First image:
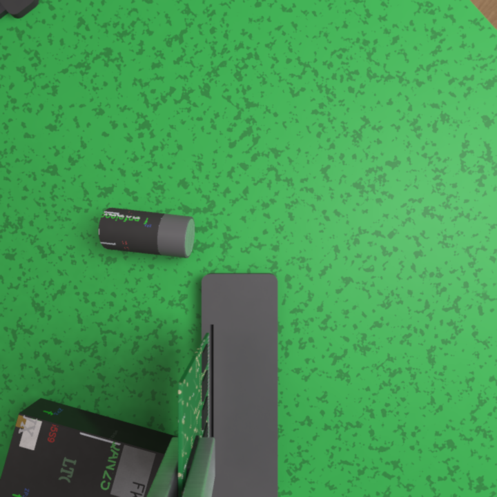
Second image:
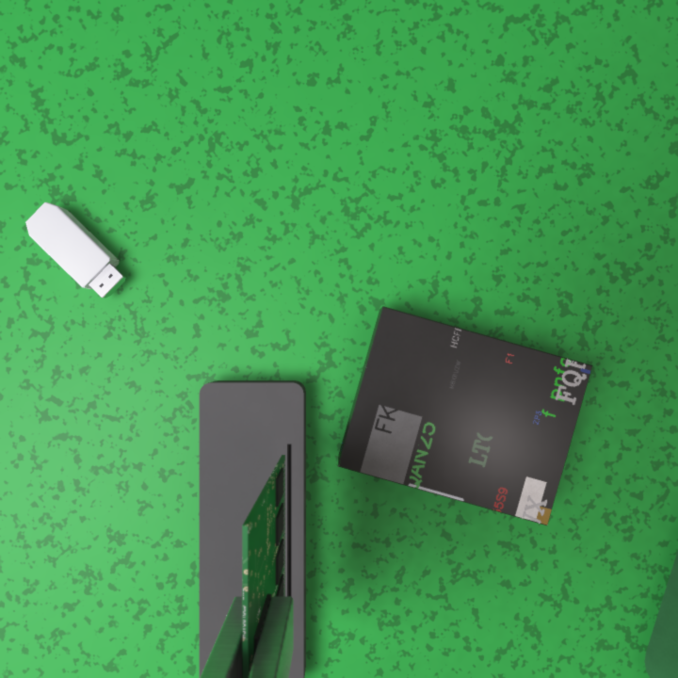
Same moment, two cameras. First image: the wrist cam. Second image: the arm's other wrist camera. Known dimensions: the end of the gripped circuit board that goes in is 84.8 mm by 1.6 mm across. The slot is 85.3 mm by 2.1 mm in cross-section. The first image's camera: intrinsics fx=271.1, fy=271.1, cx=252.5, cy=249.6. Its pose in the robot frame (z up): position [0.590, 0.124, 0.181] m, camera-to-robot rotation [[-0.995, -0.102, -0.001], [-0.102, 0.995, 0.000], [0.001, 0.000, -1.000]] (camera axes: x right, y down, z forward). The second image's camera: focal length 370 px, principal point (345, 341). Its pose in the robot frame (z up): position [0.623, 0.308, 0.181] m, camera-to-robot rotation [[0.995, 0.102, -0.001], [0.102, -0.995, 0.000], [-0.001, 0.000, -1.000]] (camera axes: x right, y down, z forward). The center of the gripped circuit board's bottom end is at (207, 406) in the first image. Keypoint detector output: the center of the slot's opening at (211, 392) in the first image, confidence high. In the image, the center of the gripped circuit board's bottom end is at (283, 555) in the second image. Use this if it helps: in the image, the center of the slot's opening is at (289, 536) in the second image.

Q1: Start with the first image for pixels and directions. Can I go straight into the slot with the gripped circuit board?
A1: Yes. It's lined up and straight, so guide it straight in.

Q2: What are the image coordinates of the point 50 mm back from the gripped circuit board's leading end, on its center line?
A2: (186, 480)

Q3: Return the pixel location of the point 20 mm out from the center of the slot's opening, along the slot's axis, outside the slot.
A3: (206, 410)

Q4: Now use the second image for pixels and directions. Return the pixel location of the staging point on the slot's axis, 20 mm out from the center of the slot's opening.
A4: (281, 561)

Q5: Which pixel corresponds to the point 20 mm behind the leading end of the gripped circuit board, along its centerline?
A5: (274, 587)

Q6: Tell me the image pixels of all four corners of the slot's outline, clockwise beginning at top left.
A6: (287, 447), (291, 447), (291, 624), (287, 624)

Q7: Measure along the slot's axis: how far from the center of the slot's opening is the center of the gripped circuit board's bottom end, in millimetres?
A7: 15.7 mm

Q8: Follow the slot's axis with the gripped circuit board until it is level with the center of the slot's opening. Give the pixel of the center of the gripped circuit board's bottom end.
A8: (289, 536)

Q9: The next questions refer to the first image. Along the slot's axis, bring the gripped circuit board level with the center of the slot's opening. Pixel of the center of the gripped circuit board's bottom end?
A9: (211, 392)
